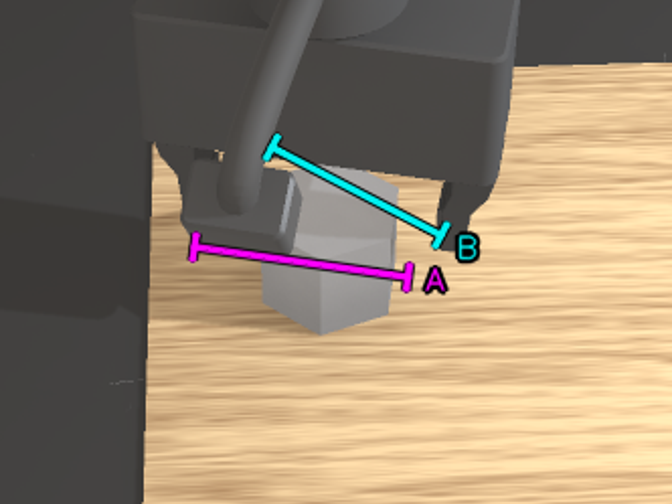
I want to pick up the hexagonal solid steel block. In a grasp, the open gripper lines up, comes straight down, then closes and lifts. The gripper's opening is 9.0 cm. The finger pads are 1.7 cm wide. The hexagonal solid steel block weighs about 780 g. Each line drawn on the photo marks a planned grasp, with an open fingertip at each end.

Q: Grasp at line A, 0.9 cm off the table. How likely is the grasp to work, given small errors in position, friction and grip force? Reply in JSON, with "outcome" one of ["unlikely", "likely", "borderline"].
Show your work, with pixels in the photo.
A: Open fingertips: [194, 246] and [407, 277]
Way in: clear.
The fingers overlap it by 3.4 cm from their tips.
Width at the pads: 5.1 cm
Once gripped, the pads press on it head-on.
Weight: about 780 g
Center of mass: [329, 245], 0.1 cm horizontally from the middle of where it's gripped
The pads can hold that.
Answer: {"outcome": "likely"}
